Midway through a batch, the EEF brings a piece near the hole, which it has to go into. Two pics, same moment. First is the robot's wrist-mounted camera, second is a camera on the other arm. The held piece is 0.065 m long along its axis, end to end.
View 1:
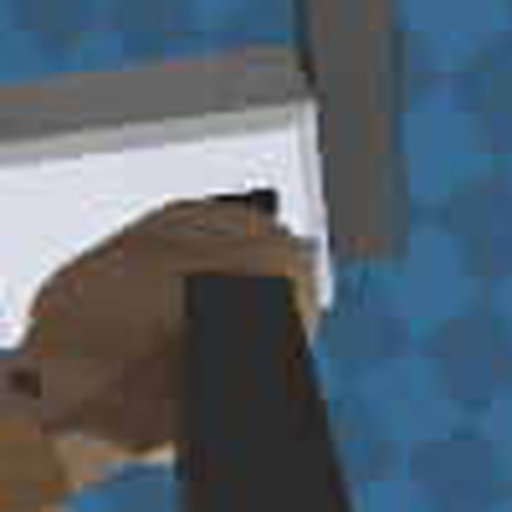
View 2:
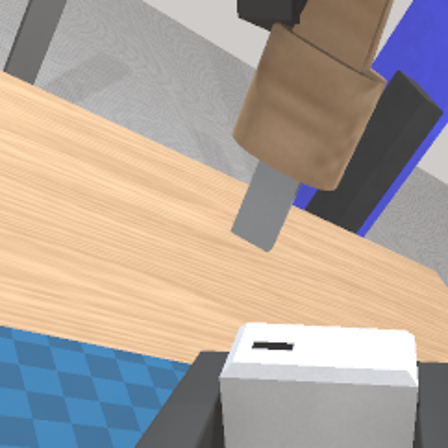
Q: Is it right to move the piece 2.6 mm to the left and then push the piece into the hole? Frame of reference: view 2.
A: No. That move goes the wrong way. Swing the piece's rear end 25 degrees to the left and 4 degrees further from the camera, pivoting on its tip. Roll it 8 degrees anticlockwise, as seen from its rear end. Shift the piece 2.6 mm to the right. Then slide it straight in.
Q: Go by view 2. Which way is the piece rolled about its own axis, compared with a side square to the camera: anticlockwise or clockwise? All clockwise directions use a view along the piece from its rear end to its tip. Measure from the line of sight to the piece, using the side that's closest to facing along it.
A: clockwise
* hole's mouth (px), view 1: (240, 207)
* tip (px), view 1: (282, 248)
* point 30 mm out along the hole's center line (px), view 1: (256, 298)
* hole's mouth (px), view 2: (273, 345)
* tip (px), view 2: (251, 240)
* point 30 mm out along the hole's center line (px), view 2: (266, 147)
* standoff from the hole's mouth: 17.1 mm
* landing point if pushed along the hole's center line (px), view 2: (256, 345)
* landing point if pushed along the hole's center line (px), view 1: (270, 200)
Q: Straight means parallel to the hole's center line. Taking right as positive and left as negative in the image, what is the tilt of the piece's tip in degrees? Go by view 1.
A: 25°
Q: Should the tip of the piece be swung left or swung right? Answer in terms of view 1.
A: It should be swung left.
